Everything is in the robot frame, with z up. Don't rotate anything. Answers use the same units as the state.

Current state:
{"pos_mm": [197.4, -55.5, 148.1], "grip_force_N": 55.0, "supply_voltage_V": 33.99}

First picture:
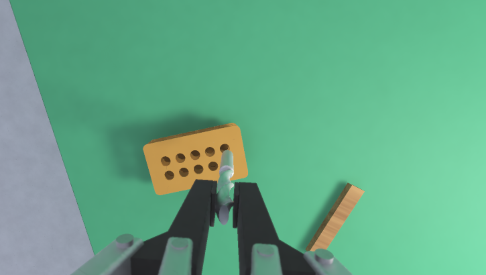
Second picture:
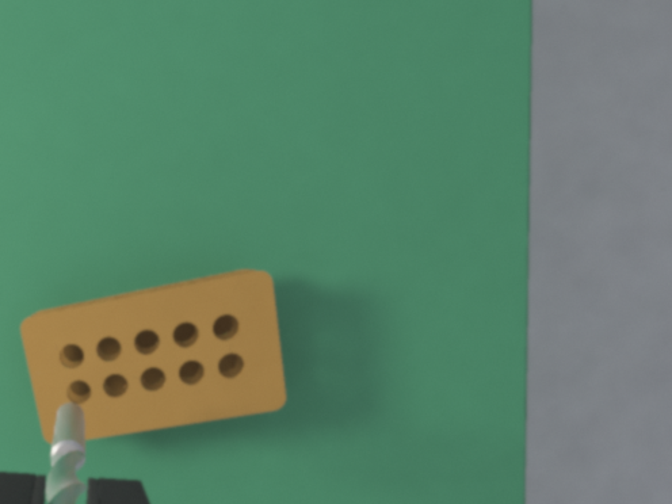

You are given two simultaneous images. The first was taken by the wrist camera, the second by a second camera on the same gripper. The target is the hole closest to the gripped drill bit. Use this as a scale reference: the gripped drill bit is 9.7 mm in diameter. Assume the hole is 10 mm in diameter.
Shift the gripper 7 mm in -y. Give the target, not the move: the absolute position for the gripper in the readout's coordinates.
[197.4, -62.5, 148.1]
